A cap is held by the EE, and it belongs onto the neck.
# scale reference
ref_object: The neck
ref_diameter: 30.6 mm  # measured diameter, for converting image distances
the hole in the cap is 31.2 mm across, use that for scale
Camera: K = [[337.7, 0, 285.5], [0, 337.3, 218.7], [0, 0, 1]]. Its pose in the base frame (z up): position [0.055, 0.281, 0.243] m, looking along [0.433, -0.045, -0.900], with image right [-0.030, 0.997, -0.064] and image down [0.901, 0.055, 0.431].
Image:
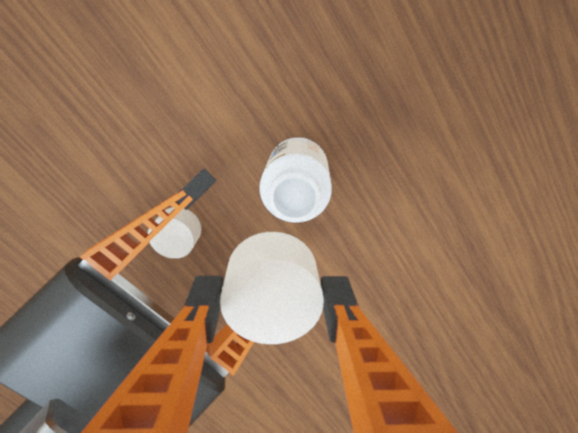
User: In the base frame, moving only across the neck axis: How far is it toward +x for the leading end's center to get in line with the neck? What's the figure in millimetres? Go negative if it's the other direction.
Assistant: -4.2

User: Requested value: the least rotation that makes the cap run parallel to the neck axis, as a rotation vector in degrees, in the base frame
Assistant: [5, 3, 0]

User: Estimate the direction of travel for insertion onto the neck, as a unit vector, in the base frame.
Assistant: [0.00, 0.00, -1.00]

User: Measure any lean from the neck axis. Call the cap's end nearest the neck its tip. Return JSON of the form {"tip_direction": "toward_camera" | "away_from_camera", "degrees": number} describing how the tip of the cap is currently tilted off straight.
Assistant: {"tip_direction": "away_from_camera", "degrees": 3}

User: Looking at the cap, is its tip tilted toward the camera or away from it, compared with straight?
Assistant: away

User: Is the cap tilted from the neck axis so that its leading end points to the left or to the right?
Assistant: left

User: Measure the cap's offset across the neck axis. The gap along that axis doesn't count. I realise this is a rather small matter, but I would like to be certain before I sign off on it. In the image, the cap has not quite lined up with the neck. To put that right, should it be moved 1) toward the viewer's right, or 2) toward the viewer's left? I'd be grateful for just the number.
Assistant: 1

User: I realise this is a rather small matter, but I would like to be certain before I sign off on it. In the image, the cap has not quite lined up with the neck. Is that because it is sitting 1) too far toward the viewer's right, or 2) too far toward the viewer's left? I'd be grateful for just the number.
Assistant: 2

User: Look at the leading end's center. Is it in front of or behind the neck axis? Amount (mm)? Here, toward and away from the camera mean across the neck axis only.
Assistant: 4.7 mm behind

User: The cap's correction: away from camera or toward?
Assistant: Toward the camera.

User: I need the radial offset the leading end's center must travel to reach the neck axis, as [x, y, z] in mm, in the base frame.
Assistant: [-4.2, 5.9, 0.0]
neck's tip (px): (294, 198)
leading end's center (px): (272, 271)
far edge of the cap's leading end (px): (267, 307)
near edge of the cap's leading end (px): (277, 232)
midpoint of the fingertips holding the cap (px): (272, 285)
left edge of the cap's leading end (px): (228, 267)
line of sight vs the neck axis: 22°
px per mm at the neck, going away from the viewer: 1.6
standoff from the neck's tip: 68.7 mm
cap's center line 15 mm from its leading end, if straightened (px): (268, 295)
